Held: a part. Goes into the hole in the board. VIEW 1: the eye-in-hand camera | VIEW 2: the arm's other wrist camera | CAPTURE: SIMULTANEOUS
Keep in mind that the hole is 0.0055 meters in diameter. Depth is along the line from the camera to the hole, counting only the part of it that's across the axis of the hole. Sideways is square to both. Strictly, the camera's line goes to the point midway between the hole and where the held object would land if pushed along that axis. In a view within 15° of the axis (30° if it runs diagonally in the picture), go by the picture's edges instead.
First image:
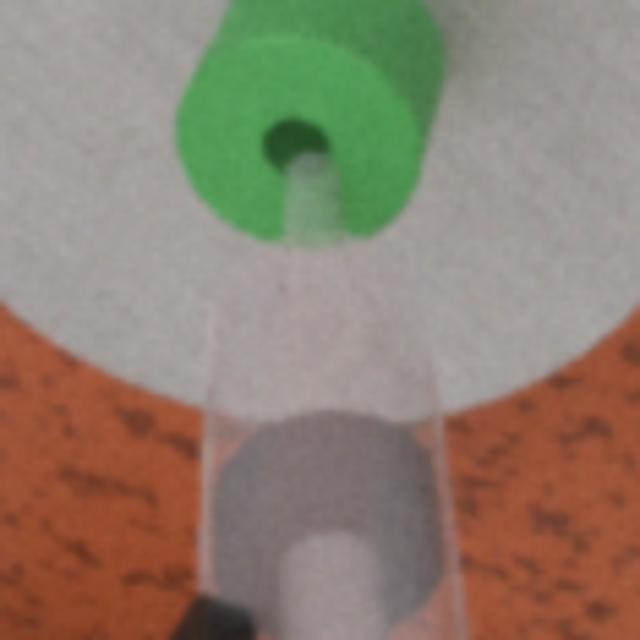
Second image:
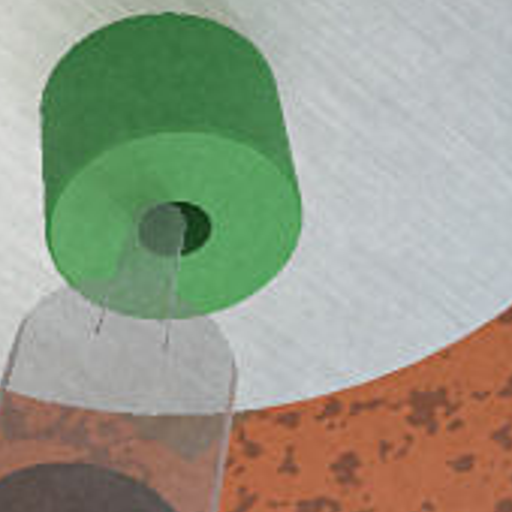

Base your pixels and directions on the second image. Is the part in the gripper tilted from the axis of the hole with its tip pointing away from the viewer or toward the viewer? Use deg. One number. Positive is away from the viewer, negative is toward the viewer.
6.0

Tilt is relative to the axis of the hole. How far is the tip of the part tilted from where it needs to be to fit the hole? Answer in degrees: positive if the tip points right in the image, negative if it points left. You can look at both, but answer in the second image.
+12.1°

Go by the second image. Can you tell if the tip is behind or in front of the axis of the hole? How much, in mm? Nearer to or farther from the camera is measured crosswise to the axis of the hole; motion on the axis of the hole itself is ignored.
in front, 2 mm
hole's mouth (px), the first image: (296,149)
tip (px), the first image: (312,172)
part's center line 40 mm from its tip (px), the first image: (331,596)
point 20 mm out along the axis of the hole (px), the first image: (234,308)
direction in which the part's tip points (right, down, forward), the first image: [-0.13, -0.52, 0.84]
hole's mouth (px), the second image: (175,229)
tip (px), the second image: (159,221)
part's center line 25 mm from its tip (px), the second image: (102,462)
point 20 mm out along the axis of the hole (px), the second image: (201,434)
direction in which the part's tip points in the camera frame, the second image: [0.13, -0.50, 0.86]
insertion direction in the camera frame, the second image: [-0.09, -0.57, 0.82]
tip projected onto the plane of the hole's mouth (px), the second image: (158,214)
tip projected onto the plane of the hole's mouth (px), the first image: (313,167)

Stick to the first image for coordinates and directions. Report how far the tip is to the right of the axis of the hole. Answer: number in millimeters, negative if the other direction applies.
2

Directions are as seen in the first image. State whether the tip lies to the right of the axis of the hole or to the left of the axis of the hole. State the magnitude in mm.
right, 2 mm

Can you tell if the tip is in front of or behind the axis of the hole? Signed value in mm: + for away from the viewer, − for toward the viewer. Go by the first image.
1

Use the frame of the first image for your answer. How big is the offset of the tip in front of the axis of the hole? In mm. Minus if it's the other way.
-1
